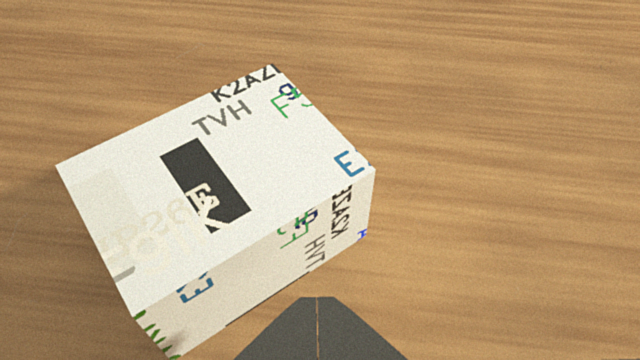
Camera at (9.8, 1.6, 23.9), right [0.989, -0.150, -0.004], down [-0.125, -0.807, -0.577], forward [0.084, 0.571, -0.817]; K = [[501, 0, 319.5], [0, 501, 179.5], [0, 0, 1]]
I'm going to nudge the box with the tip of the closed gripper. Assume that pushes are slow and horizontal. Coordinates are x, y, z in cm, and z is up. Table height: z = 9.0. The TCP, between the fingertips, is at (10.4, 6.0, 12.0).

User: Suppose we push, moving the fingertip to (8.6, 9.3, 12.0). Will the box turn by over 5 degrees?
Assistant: No

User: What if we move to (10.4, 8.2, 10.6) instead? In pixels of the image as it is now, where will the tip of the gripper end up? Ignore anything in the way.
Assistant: (306, 258)

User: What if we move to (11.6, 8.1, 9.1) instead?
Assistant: (345, 278)

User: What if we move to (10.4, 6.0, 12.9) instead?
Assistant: (318, 300)
